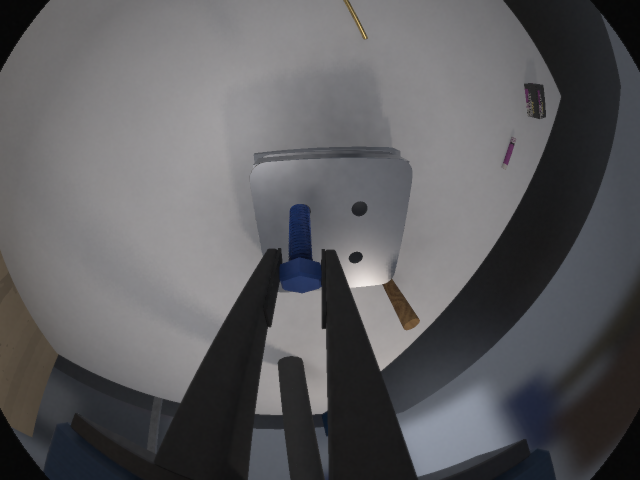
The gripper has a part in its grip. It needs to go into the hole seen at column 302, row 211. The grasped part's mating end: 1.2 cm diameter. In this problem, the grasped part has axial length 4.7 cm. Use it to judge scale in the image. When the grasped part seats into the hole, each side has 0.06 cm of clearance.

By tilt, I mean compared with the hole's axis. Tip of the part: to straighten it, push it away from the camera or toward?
Away

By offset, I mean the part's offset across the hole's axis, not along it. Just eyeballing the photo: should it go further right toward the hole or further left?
It should go further right.

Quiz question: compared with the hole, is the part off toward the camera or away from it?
Toward it
